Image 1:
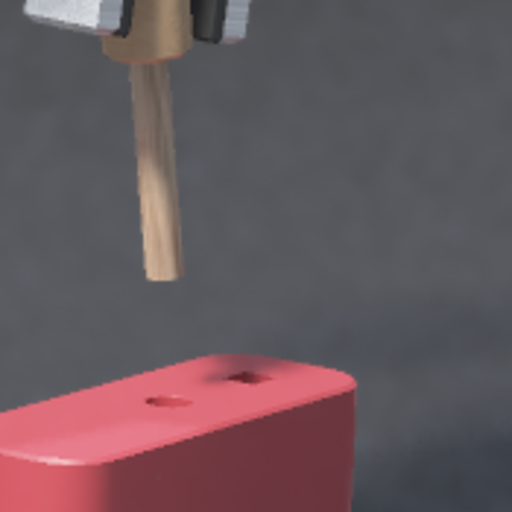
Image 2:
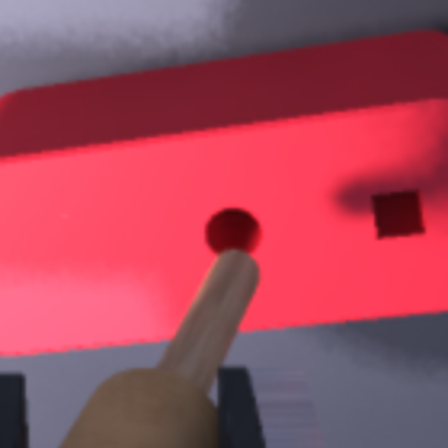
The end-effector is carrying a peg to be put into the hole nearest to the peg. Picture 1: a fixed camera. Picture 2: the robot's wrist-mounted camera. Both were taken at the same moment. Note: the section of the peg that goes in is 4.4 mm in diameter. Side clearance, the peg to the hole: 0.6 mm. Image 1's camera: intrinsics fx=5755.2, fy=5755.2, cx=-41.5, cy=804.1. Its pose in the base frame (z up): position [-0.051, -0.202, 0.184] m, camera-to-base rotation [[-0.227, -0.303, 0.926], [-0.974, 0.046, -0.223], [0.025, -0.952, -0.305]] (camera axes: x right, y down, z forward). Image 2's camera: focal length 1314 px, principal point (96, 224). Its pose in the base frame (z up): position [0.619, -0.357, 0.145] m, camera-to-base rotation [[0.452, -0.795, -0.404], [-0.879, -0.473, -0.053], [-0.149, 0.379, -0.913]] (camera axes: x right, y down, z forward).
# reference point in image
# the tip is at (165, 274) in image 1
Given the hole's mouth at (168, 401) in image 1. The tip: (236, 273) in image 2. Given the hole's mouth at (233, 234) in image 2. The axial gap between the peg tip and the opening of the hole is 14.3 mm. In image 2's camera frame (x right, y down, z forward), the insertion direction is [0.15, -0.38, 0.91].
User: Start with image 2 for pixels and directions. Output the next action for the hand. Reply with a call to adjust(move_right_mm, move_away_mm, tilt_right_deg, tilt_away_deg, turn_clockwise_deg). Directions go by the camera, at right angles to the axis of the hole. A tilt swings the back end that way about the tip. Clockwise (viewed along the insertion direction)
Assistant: adjust(-0.7, 2.5, 9, -1, 0)
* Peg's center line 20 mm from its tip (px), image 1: (152, 107)
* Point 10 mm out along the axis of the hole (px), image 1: (171, 316)
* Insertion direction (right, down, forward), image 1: [-0.03, 0.95, 0.31]
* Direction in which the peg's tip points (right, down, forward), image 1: [0.09, 0.91, 0.40]
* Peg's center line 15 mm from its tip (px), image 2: (196, 352)
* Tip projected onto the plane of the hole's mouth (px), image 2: (244, 211)
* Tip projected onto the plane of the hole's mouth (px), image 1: (160, 396)
